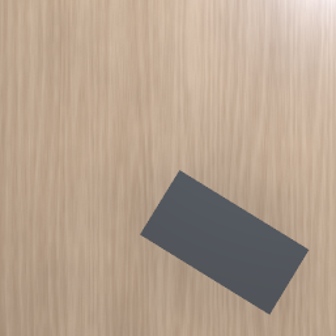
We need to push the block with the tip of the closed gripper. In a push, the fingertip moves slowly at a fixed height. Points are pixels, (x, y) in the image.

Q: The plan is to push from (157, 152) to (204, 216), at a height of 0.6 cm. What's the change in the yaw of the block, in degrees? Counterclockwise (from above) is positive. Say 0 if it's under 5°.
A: 0
